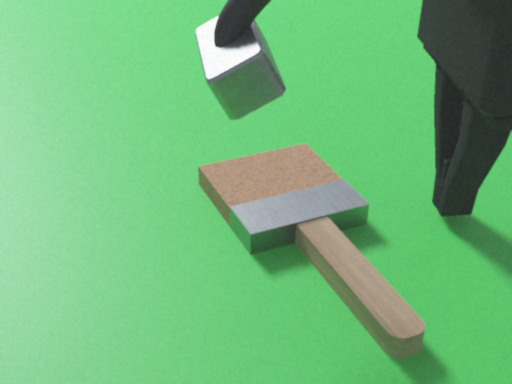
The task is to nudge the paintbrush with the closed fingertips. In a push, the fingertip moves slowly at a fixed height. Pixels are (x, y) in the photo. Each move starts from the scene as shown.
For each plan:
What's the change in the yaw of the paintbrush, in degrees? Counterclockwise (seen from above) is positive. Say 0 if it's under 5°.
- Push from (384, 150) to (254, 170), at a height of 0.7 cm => 27
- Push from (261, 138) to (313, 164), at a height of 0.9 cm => -16
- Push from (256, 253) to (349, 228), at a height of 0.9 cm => 23
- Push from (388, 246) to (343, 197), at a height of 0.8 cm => 17
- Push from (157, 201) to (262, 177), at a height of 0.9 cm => -22
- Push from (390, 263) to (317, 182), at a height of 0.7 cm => 24
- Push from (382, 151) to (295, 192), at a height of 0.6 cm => 15
